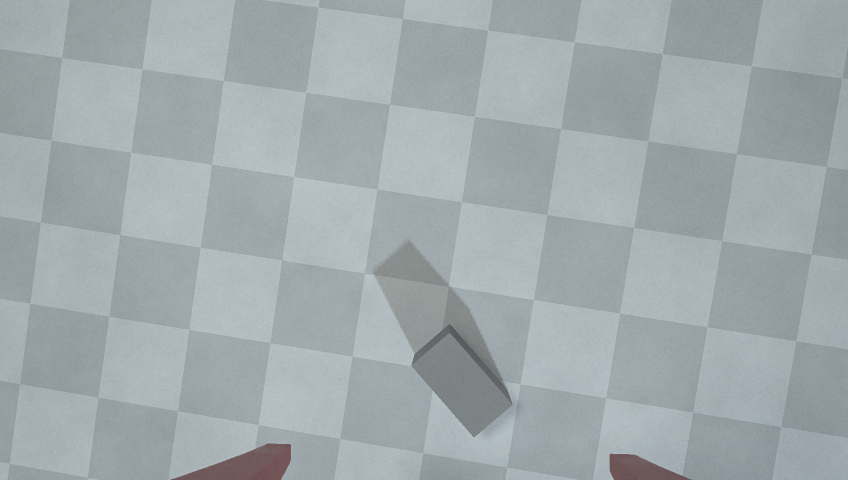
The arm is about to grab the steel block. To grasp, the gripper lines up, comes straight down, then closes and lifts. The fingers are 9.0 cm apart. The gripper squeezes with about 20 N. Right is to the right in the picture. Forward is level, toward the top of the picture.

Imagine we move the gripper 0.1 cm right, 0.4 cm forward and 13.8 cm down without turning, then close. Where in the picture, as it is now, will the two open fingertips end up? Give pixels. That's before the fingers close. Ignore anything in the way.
(368, 338) and (536, 341)

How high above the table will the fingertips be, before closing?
1.3 cm

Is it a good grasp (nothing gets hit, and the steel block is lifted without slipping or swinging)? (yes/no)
no

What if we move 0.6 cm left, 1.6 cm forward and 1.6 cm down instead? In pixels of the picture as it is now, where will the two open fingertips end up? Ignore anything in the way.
(288, 379) and (575, 386)

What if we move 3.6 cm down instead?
(321, 409) and (578, 416)

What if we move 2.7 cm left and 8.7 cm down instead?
(289, 370) and (490, 374)
